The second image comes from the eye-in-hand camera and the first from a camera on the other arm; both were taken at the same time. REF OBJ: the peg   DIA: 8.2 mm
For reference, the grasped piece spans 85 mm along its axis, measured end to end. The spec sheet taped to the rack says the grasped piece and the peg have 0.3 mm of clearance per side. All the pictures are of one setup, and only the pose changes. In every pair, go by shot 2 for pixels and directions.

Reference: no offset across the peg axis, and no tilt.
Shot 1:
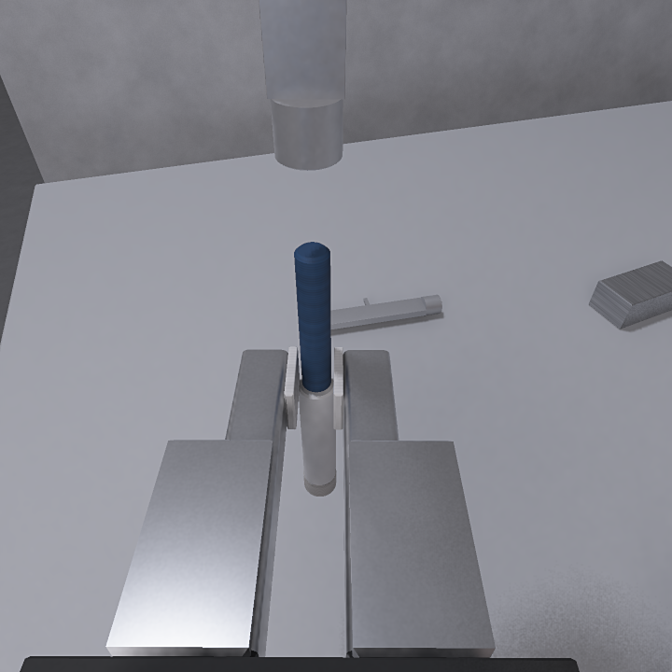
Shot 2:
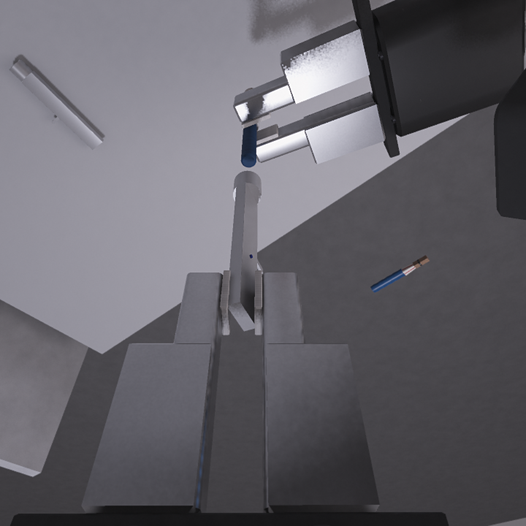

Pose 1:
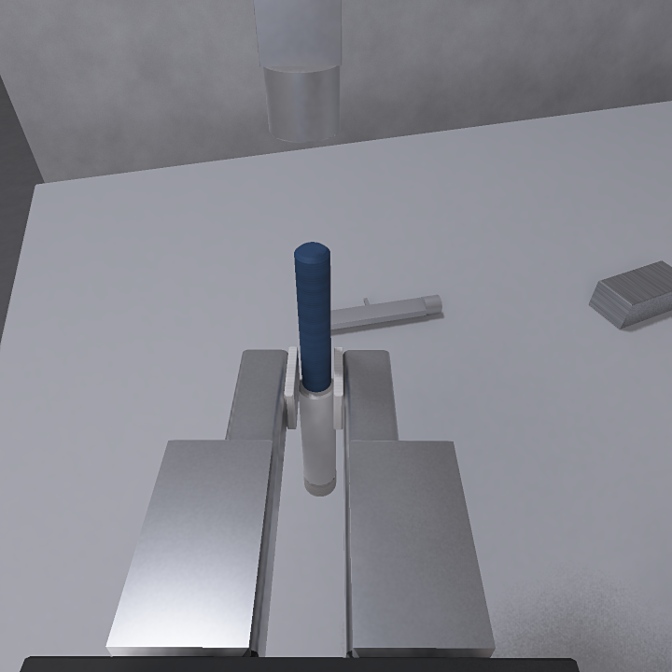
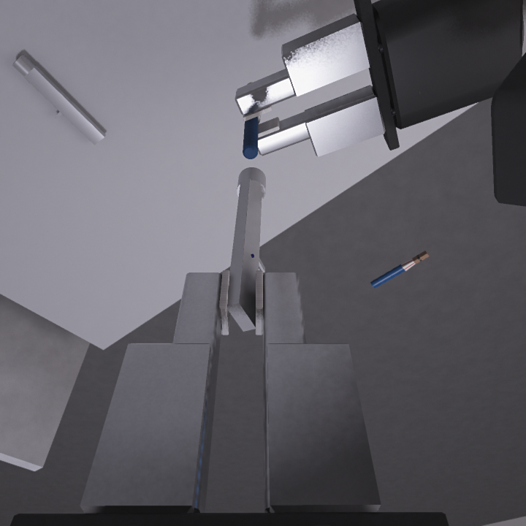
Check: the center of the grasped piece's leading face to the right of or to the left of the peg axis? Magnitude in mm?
right, 1.4 mm

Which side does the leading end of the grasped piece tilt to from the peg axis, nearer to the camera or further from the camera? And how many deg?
nearer, 2°

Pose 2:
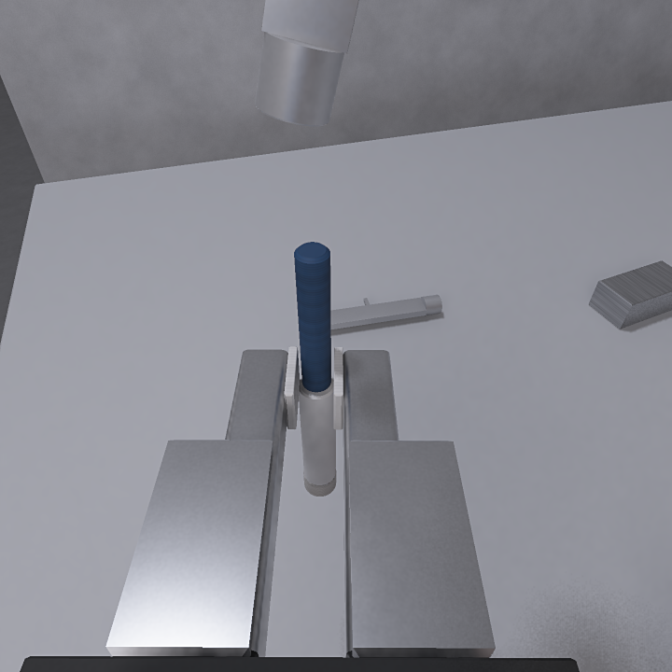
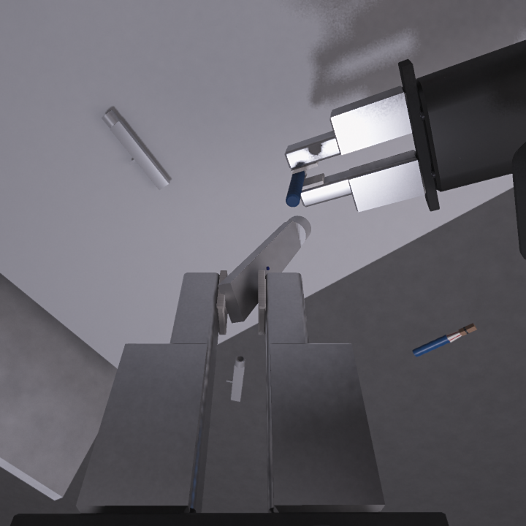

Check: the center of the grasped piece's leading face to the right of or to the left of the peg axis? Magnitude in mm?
right, 6.0 mm

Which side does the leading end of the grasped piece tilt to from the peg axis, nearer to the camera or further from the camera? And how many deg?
further, 9°

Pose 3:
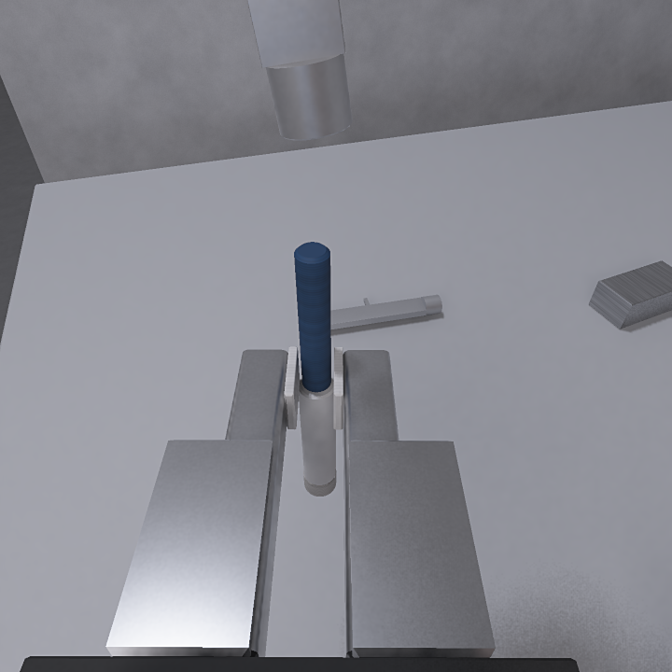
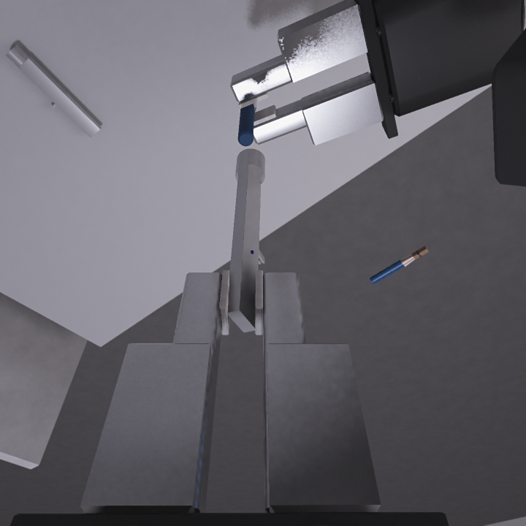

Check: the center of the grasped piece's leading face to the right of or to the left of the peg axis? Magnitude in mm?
right, 3.1 mm

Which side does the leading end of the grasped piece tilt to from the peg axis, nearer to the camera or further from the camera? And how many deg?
nearer, 10°

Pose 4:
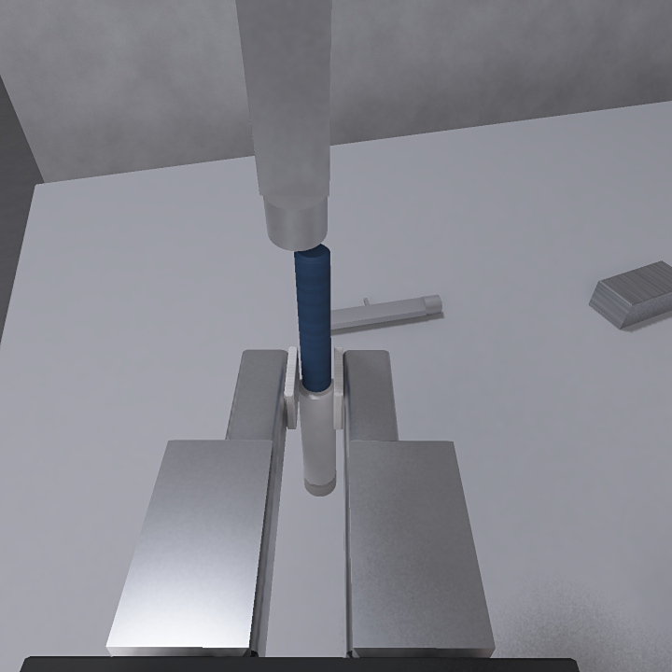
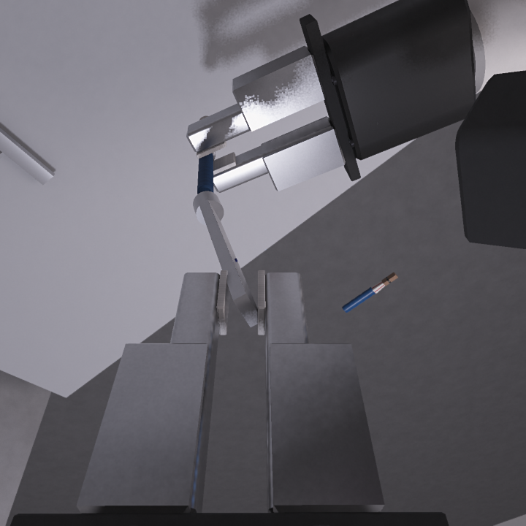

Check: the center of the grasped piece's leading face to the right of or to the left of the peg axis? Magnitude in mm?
right, 0.5 mm

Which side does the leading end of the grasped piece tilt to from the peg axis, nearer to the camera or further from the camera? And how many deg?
further, 6°
